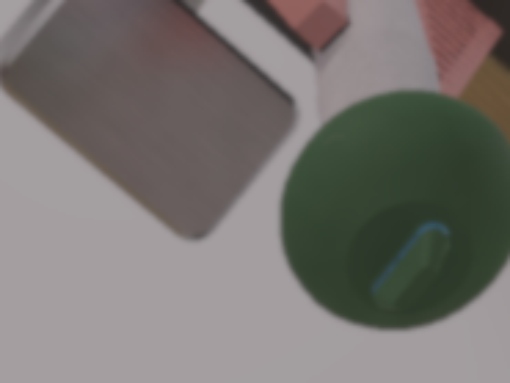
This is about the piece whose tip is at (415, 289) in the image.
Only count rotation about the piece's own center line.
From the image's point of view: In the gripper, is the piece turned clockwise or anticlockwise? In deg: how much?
Anticlockwise, 10°
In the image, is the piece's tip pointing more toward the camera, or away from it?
Toward
